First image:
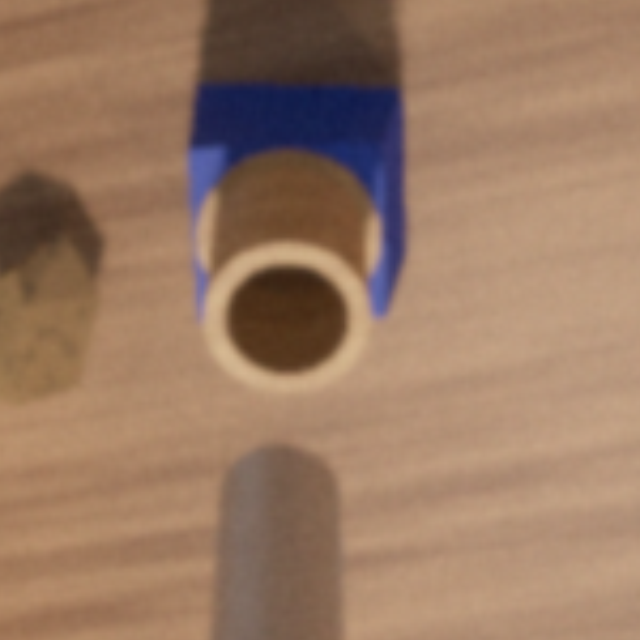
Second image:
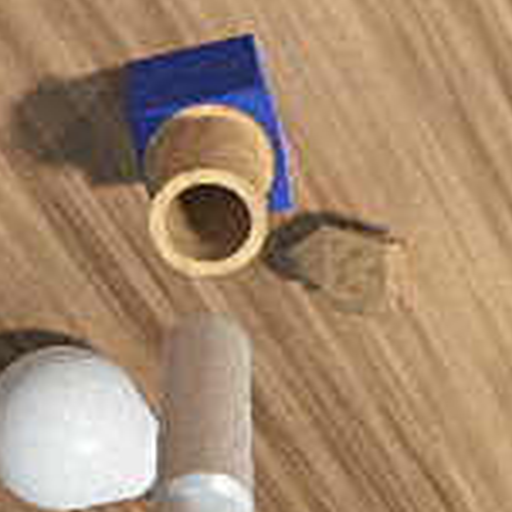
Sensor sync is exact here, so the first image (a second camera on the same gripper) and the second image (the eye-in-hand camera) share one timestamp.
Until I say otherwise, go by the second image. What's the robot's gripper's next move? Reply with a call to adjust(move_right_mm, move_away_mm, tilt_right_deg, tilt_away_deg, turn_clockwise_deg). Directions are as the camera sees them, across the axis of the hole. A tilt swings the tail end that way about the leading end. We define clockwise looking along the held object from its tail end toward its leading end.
adjust(0.0, -0.4, 0, 0, 0)
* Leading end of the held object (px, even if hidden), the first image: (280, 490)
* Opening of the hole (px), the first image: (287, 319)
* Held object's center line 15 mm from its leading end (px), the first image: (278, 568)
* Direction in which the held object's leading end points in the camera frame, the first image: [0.02, -0.44, 0.90]
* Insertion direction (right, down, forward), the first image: [0.02, -0.44, 0.90]
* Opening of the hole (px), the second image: (207, 223)
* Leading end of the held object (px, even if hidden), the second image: (205, 346)
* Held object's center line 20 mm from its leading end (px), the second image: (204, 421)
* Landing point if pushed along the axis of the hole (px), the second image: (207, 225)
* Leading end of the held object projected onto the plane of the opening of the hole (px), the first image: (284, 318)
